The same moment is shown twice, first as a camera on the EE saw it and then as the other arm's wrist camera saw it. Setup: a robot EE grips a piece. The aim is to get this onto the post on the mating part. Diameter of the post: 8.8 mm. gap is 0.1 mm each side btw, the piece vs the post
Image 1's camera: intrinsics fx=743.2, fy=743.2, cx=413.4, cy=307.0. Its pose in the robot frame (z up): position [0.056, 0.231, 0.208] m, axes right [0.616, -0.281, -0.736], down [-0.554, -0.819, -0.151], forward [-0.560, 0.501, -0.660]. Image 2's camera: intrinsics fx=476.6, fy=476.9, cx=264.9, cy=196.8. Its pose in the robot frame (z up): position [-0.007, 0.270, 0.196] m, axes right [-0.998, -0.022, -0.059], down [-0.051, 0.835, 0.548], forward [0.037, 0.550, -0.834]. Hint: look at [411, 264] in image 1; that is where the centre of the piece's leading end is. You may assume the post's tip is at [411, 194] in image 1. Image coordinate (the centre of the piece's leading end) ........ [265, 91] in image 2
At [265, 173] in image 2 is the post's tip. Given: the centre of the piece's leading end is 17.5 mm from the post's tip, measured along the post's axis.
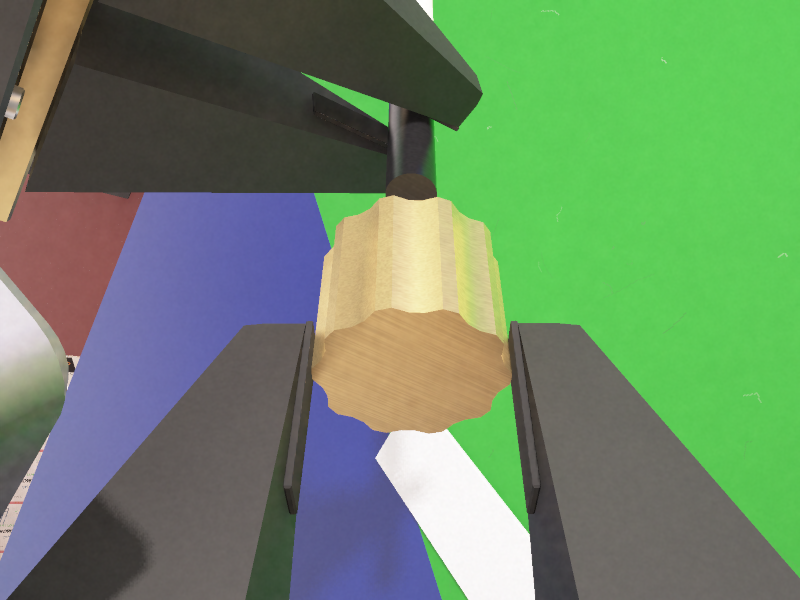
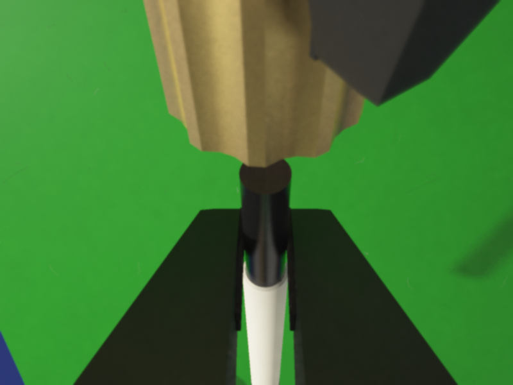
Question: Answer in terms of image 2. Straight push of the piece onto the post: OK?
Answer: Yes. It's lined up and straight, so slide it straight on.
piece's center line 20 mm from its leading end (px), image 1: [412, 363]
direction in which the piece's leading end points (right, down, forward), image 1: [-0.01, -0.71, 0.70]
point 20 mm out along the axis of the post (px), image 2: [265, 77]
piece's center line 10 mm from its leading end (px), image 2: [265, 26]
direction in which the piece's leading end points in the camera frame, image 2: [0.00, 0.59, 0.81]
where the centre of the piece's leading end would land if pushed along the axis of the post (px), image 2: [265, 173]
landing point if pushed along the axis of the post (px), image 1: [411, 194]
